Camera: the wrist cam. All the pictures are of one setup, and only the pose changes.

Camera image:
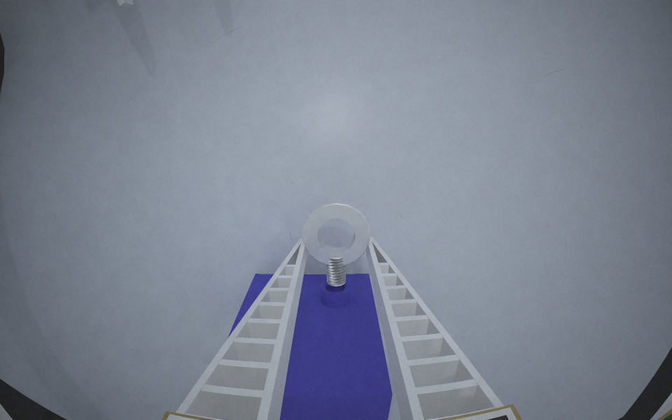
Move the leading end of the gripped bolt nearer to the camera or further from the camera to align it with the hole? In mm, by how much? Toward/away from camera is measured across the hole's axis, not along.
3 mm further
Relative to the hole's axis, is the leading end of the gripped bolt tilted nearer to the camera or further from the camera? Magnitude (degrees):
0.3° further
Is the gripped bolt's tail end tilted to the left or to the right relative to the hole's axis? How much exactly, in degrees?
0.8° right
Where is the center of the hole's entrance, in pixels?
[335, 285]
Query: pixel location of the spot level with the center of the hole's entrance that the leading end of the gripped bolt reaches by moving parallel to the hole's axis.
[336, 289]

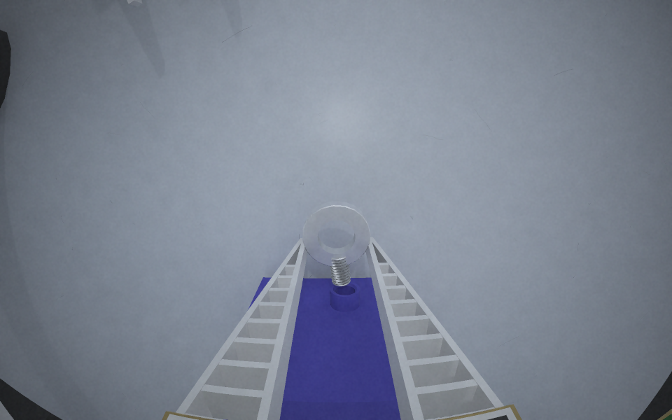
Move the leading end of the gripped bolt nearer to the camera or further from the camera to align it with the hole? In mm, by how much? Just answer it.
1 mm nearer
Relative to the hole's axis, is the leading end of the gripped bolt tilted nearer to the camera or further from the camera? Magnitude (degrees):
4.7° further
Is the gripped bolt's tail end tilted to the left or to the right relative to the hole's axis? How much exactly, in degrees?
4.5° left
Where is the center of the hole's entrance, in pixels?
[345, 288]
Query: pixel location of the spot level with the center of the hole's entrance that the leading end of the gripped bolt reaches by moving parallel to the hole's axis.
[341, 287]

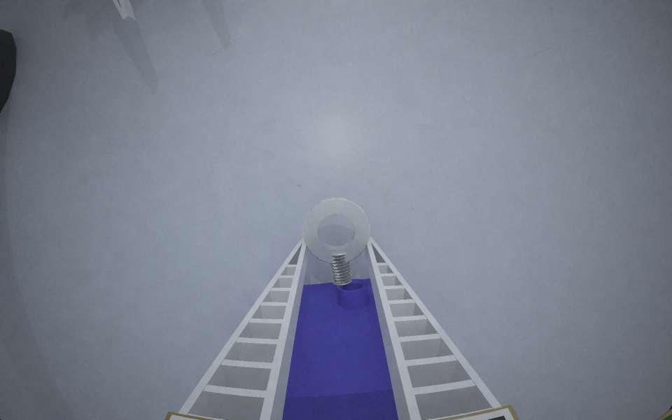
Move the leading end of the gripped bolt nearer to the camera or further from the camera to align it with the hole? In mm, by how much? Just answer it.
4 mm nearer
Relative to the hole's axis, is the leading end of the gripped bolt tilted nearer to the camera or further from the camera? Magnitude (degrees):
0.0°
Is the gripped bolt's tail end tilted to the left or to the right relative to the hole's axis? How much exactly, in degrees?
0.0°
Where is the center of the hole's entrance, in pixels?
[352, 285]
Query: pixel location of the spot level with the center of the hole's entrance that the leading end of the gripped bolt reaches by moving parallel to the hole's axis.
[342, 282]
